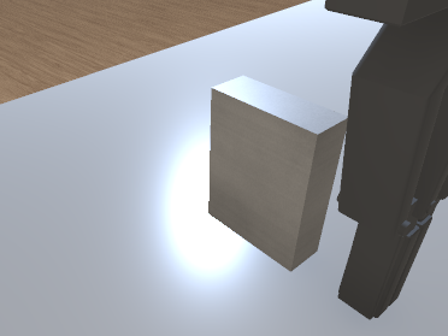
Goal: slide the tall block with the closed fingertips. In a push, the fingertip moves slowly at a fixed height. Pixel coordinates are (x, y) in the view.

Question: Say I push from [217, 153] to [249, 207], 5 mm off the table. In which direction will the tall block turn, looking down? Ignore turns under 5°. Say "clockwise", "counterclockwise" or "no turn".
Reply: counterclockwise
